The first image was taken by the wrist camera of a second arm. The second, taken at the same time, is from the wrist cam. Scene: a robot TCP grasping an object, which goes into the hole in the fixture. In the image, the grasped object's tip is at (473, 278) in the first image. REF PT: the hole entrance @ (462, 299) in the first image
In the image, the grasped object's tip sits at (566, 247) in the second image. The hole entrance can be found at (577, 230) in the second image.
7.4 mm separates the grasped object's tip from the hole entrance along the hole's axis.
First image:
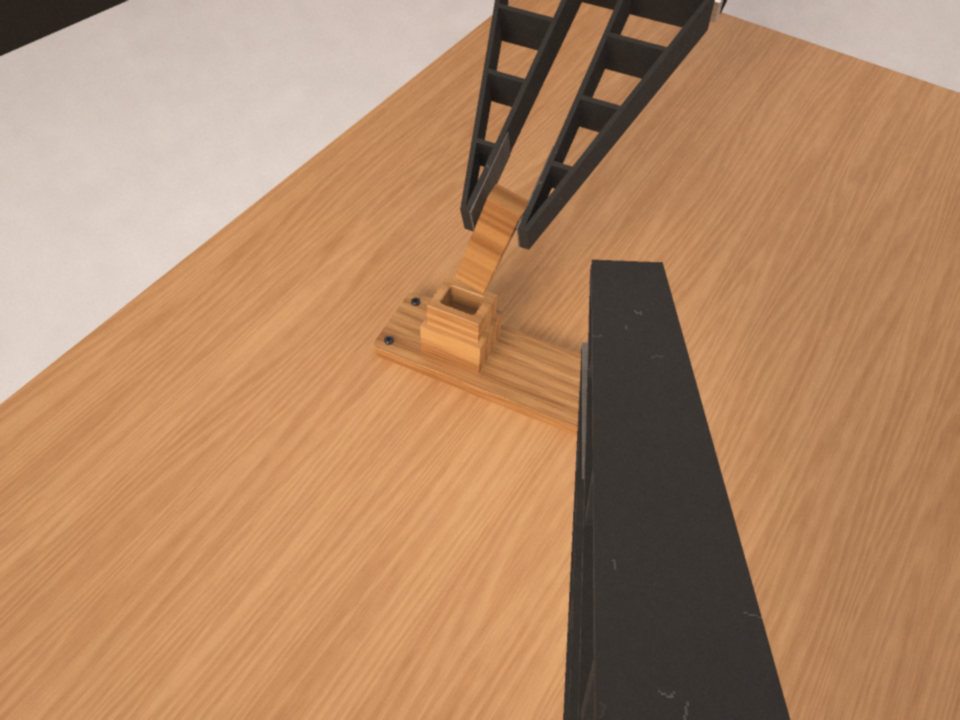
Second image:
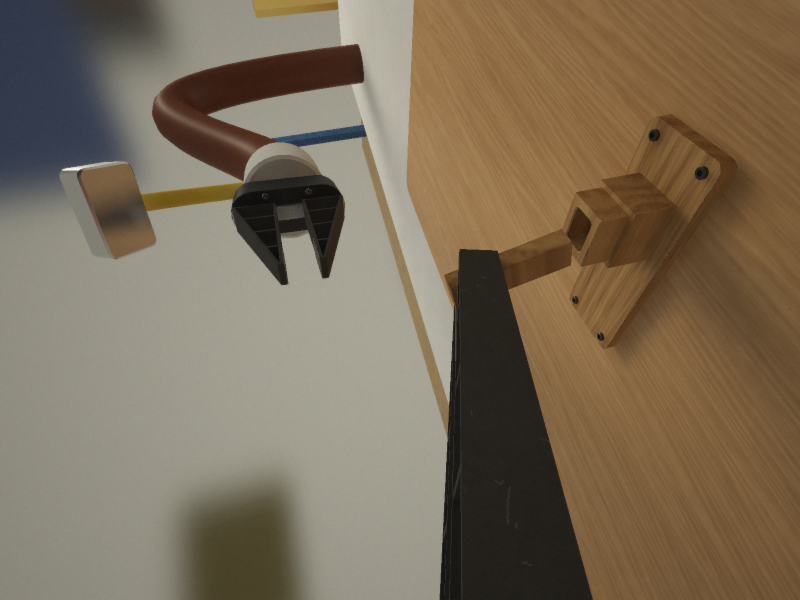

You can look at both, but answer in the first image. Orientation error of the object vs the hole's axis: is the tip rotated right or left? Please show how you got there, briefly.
Tip at (473, 278)
30 mm back along its center line: (495, 229)
If it were straight, that would be at (475, 220)
The difference has a component of 19.6 px right
At about 2.8 px/mm, that's 19.6 / 2.8 = 7.0 mm
Its rear end leans asin(7.0 / 30) = 13° that way, so its tip points left
So: left

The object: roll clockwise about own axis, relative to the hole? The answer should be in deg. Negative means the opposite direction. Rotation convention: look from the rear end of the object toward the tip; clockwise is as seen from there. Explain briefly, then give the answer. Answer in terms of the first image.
Across its tip, its midline runs from (458, 270) to (487, 286)
Matched to the hole, that would run from (458, 270) to (487, 287)
So it's rolled about 1° counterclockwise
So: -1

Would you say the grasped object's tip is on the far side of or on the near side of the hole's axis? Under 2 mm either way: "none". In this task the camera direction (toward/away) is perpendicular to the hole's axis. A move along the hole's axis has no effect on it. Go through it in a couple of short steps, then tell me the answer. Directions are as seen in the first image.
The first image: tip at (473, 278), hole at (462, 299)
The second image: tip at (566, 247), hole at (577, 230)
Let g be the gap along the axis, d the offset away from the first image's camera, and s the offset to the right in the first image
s ≈ 3.9 mm
In the first image it looks 8.3 mm out along the axis: 0.67 g + 0.75 d - 0.01 s = 8.3
In the second image it looks 4.9 mm out along the axis: 0.84 g - 0.5 d + 0.21 s = 4.9
Solving: g = 7.5 mm, d = 4.4 mm
So: far side

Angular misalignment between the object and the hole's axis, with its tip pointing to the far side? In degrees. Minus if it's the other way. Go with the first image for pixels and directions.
6

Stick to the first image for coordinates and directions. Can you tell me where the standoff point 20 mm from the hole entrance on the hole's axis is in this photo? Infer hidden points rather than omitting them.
(463, 263)

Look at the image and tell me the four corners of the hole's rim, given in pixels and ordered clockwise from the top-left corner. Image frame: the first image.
(450, 285), (484, 297), (474, 315), (439, 302)

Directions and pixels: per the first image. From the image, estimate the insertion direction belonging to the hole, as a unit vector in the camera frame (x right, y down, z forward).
[-0.04, 0.61, 0.79]

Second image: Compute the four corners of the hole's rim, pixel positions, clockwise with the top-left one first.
(576, 206), (591, 223), (578, 253), (565, 236)

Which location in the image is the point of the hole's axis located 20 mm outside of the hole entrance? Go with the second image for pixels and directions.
(529, 240)

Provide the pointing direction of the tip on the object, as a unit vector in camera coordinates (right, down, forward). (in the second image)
[0.93, -0.36, -0.05]

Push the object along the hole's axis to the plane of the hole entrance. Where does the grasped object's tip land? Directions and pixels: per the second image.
(584, 243)

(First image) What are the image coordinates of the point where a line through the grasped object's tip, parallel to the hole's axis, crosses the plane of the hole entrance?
(472, 291)
